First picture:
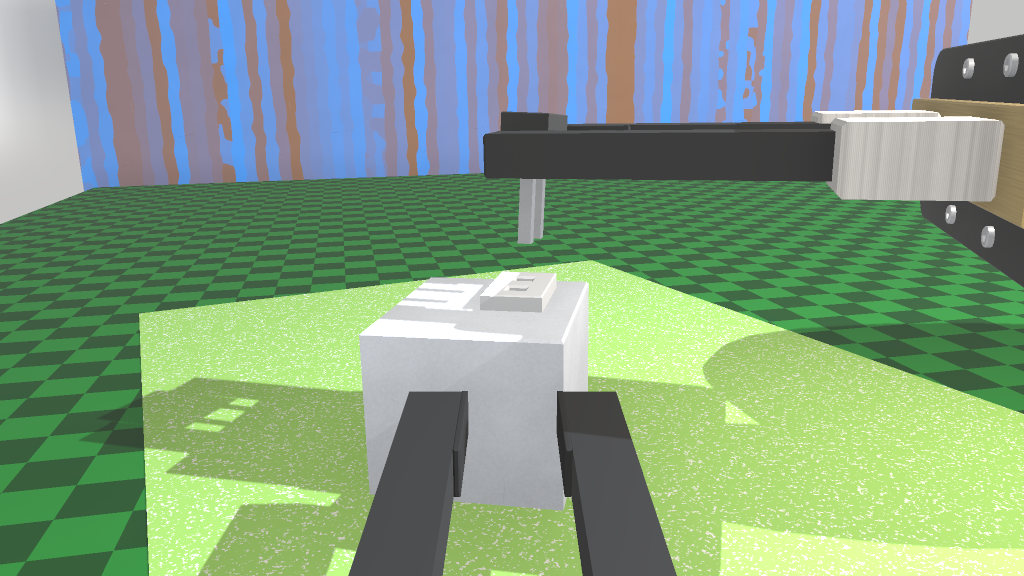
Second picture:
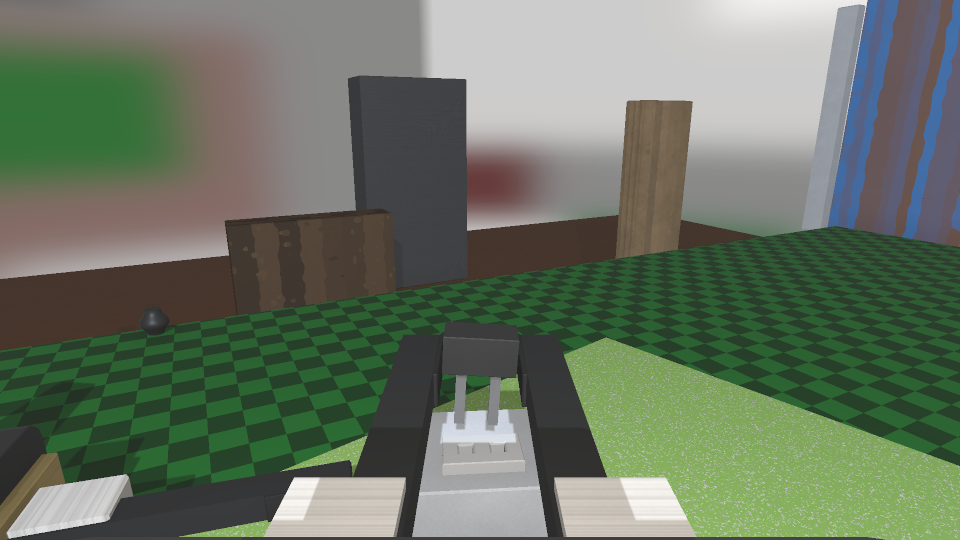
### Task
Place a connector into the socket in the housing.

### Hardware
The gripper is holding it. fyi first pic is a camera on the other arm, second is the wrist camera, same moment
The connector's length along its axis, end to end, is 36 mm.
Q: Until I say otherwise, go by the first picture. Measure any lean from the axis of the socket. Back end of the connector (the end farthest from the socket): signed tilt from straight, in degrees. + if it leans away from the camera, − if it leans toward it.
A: 2.5°
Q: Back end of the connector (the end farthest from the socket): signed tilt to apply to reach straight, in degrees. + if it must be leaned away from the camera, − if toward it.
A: -2.5°
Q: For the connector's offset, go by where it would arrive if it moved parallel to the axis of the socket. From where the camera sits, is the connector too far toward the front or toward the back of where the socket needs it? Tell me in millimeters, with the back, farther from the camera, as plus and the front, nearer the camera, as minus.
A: -3 mm
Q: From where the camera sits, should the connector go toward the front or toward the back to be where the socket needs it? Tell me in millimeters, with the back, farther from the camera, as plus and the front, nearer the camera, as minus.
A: +3 mm
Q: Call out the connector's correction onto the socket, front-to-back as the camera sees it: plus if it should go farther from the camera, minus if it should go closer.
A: +3 mm
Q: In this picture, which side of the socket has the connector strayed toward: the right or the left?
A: It has strayed toward the right.
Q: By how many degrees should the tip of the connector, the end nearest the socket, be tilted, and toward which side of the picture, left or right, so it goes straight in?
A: 3.0° to the right
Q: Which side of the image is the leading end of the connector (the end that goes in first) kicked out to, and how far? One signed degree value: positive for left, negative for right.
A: 3.0°
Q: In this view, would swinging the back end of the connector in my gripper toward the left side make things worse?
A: No
